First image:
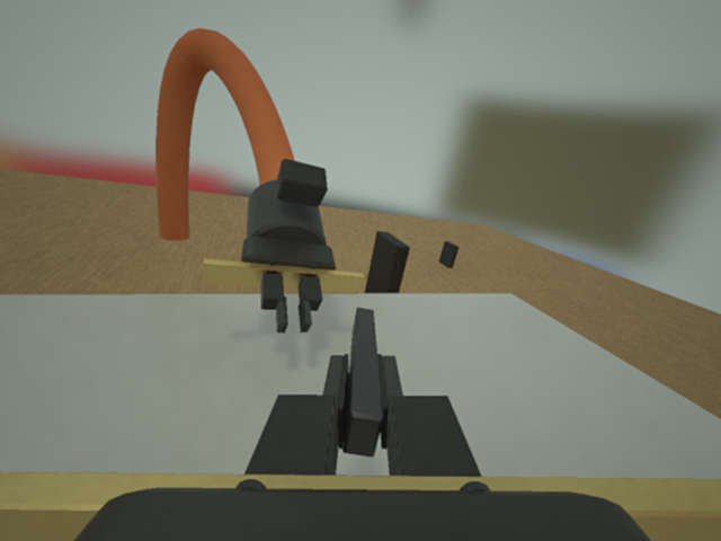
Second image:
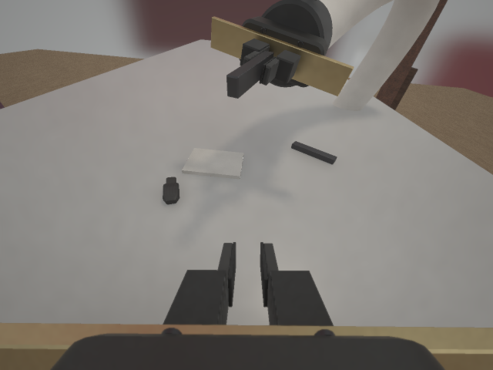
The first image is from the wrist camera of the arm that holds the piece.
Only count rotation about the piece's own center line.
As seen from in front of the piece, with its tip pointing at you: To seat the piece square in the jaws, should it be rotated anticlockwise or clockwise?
clockwise

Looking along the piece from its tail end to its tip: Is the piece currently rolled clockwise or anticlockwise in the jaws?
clockwise

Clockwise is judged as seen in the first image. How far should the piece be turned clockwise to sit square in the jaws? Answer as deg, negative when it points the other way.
-10
